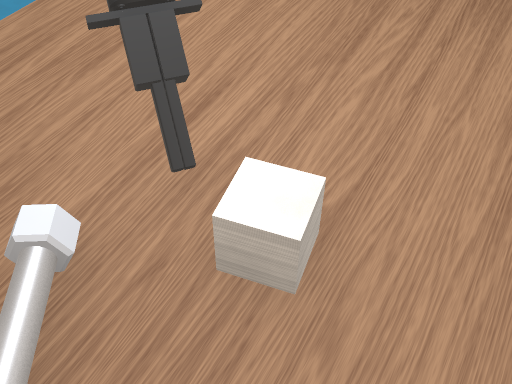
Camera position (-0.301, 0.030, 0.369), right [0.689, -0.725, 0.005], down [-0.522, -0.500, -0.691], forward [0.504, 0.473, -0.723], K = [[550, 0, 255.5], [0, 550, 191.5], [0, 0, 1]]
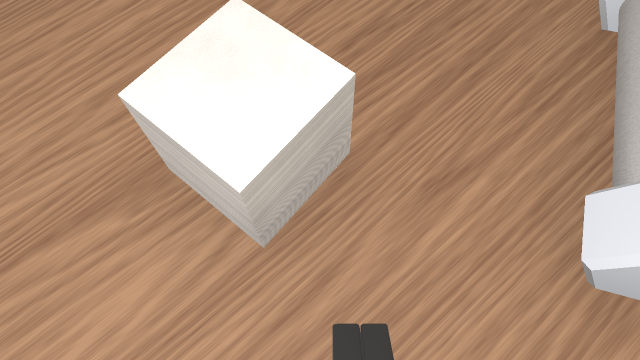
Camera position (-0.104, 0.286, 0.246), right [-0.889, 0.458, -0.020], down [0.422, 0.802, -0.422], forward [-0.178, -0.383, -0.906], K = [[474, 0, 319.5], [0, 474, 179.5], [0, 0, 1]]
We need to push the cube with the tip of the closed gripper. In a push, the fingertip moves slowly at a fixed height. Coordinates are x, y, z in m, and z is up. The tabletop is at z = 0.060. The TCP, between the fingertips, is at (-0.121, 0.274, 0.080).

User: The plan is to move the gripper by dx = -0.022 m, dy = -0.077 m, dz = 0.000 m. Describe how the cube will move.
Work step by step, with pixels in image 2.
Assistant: The push goes from (359, 341) to (313, 136).
In image 2, it goes mostly up.
The center of mass is at (250, 127). Projected to the push's height, it's at (253, 138).
The push's line passes right of the center of mass.
Pushing up, right of the center of mass, turns it counterclockwise.
Answer: It slides, and turns counterclockwise by about 25° (seen from above).
